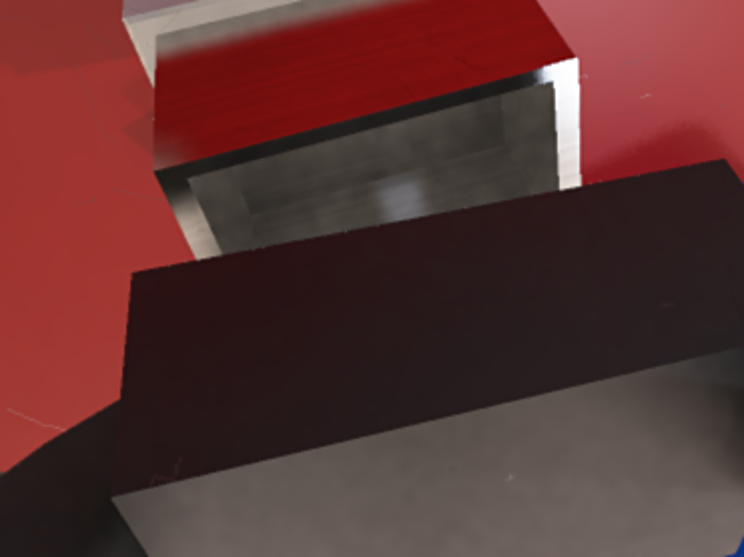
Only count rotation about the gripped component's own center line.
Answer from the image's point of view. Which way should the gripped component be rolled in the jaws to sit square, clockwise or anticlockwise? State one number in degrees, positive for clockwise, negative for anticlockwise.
+1
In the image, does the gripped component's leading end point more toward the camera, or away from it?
away
